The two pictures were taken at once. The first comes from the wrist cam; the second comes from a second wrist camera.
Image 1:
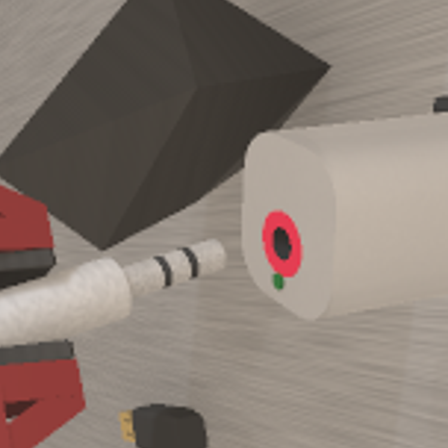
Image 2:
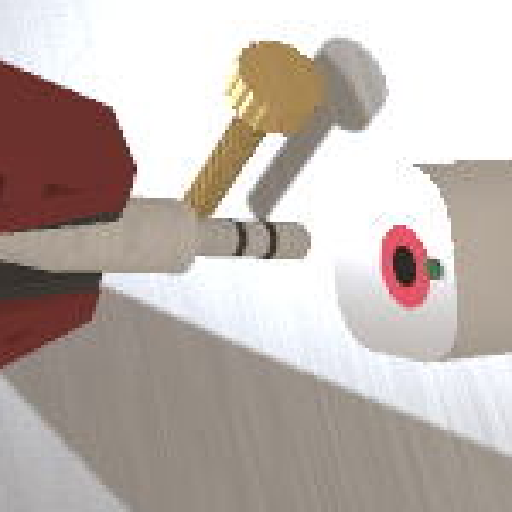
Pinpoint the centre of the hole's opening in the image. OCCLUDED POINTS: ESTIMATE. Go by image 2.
(404, 265)
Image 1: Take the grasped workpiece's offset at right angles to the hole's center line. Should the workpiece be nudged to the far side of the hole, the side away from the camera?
Yes
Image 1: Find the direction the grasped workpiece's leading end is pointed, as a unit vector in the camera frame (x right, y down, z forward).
[0.90, -0.20, 0.39]
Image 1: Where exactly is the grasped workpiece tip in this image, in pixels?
(220, 252)
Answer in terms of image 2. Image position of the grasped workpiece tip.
(303, 241)
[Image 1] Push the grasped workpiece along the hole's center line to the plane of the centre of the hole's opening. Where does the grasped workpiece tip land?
(297, 241)
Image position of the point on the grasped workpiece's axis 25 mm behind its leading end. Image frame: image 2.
(72, 231)
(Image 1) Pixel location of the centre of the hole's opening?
(281, 243)
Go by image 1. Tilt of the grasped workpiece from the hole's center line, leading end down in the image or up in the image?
up
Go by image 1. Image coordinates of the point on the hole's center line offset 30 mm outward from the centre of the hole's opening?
(49, 279)
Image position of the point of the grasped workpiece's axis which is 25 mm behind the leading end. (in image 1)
(23, 317)
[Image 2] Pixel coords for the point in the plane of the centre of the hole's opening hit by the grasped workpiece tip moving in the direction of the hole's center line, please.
(392, 234)
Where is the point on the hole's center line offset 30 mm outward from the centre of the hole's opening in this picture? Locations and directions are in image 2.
(122, 290)
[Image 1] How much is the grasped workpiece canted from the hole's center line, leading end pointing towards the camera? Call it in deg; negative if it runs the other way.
-3
